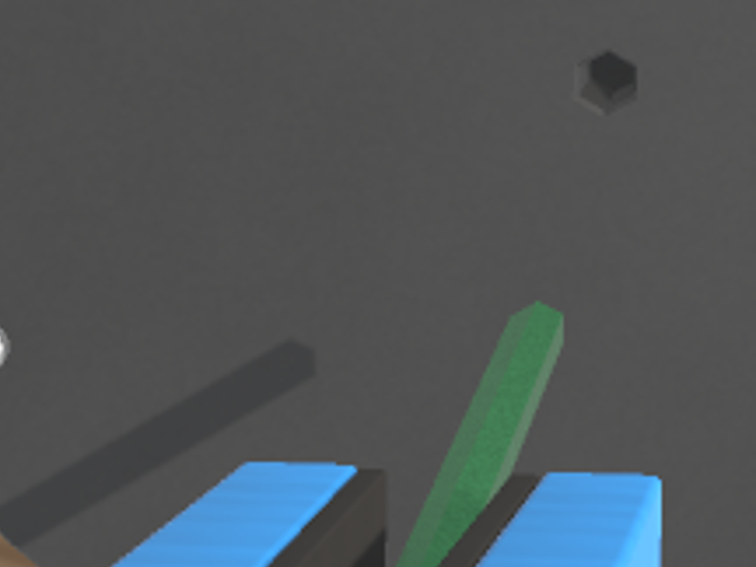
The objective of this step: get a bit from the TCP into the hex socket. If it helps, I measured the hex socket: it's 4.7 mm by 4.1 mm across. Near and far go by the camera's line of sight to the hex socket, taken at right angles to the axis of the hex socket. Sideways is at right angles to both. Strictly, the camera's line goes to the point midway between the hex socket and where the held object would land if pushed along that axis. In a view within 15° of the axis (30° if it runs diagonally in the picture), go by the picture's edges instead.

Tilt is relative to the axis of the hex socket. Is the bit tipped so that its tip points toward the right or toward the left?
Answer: Its tip points toward the left.

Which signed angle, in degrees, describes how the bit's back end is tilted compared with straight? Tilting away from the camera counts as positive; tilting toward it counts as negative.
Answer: +3°

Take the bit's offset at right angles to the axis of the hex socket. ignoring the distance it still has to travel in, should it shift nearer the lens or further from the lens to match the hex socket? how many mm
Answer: nearer the lens, 9 mm
